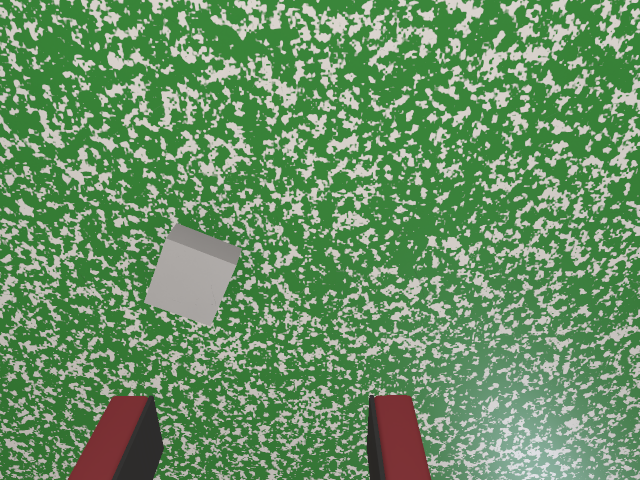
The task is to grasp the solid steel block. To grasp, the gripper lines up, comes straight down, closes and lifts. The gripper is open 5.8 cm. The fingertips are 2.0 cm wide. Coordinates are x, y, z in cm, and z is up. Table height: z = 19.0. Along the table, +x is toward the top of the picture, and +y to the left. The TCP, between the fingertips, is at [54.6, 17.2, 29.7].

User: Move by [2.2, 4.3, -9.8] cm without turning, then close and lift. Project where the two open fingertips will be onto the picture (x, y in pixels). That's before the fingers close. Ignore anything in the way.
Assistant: [124, 214] and [254, 214]

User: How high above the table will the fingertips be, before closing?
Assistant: 0.8 cm

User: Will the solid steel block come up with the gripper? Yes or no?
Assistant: No

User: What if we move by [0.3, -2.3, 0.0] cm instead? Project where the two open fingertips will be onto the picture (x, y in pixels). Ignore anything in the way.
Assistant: [241, 415] and [452, 414]

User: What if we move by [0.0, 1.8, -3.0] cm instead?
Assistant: [133, 352] and [305, 351]

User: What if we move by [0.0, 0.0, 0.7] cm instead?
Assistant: [151, 442] and [370, 441]

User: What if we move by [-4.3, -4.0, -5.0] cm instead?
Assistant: [308, 405] and [449, 405]

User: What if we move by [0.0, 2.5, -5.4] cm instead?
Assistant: [135, 312] and [288, 312]

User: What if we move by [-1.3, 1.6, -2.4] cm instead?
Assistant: [138, 395] and [310, 395]

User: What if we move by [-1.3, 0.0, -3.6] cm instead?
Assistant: [195, 371] and [357, 370]
